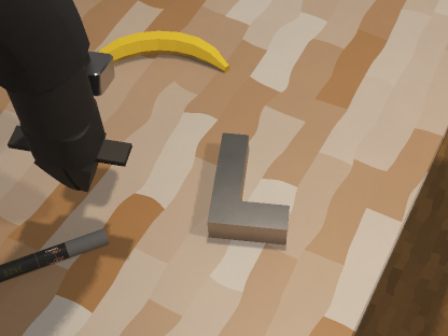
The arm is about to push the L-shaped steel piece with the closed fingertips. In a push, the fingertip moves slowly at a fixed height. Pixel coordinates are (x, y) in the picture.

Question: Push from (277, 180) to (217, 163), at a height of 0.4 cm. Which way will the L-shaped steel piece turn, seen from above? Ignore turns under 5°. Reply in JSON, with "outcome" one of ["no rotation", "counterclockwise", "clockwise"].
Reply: {"outcome": "counterclockwise"}
